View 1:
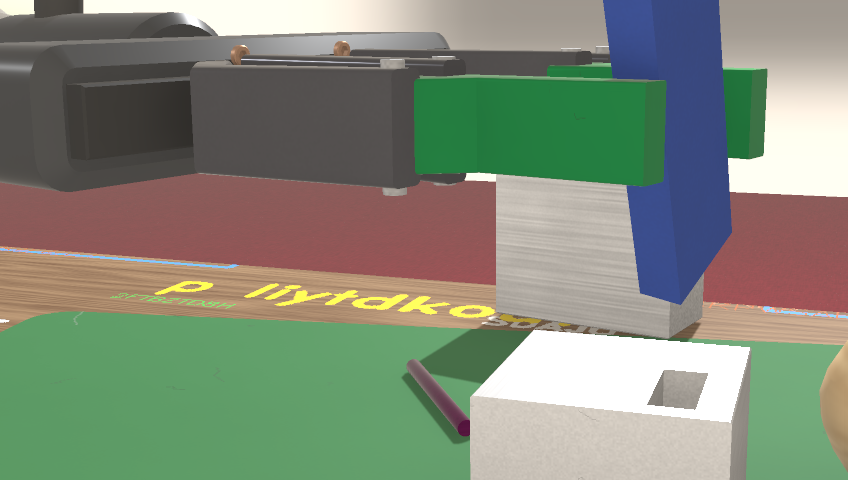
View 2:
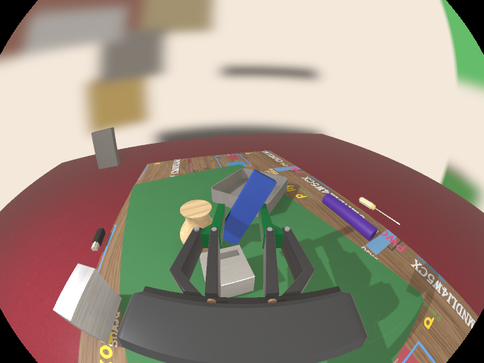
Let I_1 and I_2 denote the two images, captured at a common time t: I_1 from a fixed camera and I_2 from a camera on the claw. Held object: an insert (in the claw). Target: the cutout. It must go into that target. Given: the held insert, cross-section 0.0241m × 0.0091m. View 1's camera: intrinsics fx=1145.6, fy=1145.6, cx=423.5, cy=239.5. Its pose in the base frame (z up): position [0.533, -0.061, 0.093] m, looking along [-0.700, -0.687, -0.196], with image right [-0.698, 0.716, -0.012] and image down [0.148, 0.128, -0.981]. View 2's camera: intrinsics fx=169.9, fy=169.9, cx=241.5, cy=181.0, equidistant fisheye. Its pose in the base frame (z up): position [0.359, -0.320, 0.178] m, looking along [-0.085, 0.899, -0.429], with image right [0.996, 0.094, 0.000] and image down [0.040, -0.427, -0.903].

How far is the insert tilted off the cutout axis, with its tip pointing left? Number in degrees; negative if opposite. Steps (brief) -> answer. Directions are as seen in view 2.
Tip at (226, 238)
50 mm back along its center line: (248, 203)
If it were straight, that would be at (224, 201)
The difference has a component of 25.0 px right
At about 1.02 px/mm, that's 25.0 / 1.02 = 24.5 mm
Its back end leans asin(24.5 / 50) = 29° that way, so its tip points left
Answer: 29
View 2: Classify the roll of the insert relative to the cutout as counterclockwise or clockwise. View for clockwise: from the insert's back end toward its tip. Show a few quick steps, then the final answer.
Across its tip, its midline runs from (217, 234) to (236, 242)
Matched to the cutout, that would run from (217, 237) to (235, 240)
So it's rolled about 19° clockwise
Answer: clockwise
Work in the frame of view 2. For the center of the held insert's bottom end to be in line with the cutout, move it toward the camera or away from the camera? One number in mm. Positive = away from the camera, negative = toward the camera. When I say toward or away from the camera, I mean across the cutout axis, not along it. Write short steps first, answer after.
View 2: tip at (226, 238), cutout at (228, 254)
View 1: tip at (686, 262), cutout at (678, 388)
Let g be the gap along the axis, d the offset away from view 2's camera, and s the offset to the right in view 2
s ≈ -0.8 mm
In view 2 it looks 17.9 mm out along the axis: 0.64 g + 0.76 d = 17.9
In view 1 it looks 26.0 mm out along the axis: 0.95 g - 0.1 d - 0.3 s = 26.0
Solving: g = 27.2 mm, d = 0.7 mm
Answer: -0.7
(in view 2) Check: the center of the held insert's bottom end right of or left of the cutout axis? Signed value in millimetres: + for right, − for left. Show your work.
Tip at (226, 238), cutout at (228, 254)
Gap along the axis ≈ 27.2 mm
Pushed straight in, it lands at (228, 254)
Its miss has a component of 0.6 px left
Scale that way ≈ 0.82 px/mm
Offset = 0.6 / 0.82 = 0.7 mm
Answer: -0.7
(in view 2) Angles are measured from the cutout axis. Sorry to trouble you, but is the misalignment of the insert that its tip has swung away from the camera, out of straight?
No
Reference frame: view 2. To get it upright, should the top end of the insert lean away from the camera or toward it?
toward
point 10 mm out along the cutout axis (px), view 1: (680, 342)
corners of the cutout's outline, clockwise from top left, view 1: (663, 369), (708, 373), (695, 409), (646, 404)
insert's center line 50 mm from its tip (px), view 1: (668, 54)
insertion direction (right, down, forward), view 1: [0.01, 0.98, 0.20]
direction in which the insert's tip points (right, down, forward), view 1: [0.21, 0.76, 0.61]
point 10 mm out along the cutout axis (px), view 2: (228, 249)
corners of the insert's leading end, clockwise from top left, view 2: (217, 232), (236, 240), (236, 245), (216, 237)
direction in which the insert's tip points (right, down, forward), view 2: [-0.48, 0.84, 0.25]
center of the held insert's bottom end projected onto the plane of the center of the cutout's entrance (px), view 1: (682, 387)
